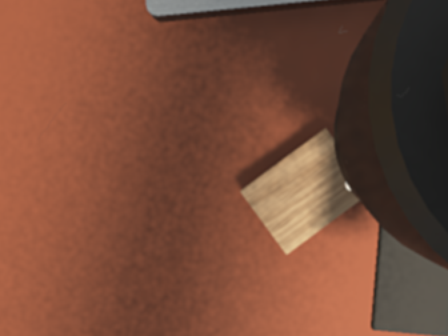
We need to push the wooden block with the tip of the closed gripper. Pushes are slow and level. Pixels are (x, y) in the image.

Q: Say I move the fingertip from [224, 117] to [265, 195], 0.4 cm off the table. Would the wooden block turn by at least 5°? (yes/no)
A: yes
